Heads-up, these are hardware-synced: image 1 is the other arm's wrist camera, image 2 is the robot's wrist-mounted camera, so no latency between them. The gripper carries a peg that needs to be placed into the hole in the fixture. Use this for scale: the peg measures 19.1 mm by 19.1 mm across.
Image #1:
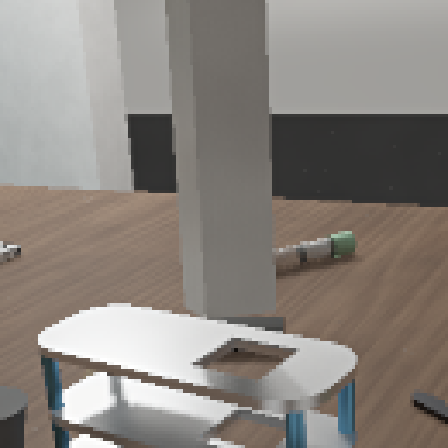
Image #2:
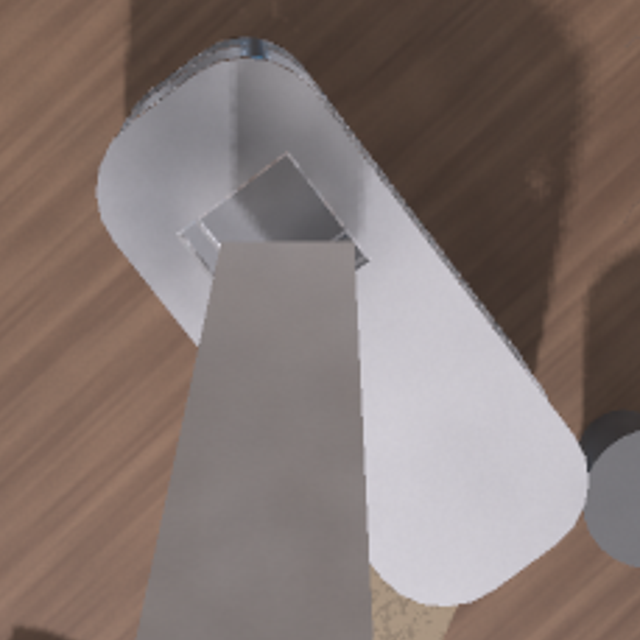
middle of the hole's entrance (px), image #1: (245, 357)
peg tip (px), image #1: (229, 308)
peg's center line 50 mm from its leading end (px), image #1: (219, 113)
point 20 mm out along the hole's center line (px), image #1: (241, 286)
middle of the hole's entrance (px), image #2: (273, 247)
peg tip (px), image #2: (288, 303)
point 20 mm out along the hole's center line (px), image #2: (277, 280)
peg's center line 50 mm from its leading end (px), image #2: (274, 488)
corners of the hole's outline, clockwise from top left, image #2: (179, 235), (287, 155), (366, 259), (260, 337)
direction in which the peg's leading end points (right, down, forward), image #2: [0.00, -0.26, 0.96]
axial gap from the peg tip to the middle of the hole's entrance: 12.3 mm
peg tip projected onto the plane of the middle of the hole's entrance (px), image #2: (285, 282)
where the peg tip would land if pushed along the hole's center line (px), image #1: (231, 351)
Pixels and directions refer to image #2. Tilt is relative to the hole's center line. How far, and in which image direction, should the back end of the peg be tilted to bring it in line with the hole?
4° to the right
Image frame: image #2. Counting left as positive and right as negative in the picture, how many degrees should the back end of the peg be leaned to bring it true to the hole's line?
-4°
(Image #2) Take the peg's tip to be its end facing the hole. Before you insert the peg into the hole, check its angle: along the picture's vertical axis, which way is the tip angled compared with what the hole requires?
Up
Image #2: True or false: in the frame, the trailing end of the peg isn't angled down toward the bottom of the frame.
False
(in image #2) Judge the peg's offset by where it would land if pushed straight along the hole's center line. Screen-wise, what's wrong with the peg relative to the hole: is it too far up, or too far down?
It's too far down on the screen.
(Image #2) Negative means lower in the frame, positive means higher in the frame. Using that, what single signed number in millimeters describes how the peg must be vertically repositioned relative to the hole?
+5.5 mm
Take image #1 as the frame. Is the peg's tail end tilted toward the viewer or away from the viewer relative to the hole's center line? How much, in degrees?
away, 9°
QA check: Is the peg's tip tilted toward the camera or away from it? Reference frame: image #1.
The tip is tilted 9° toward the camera.
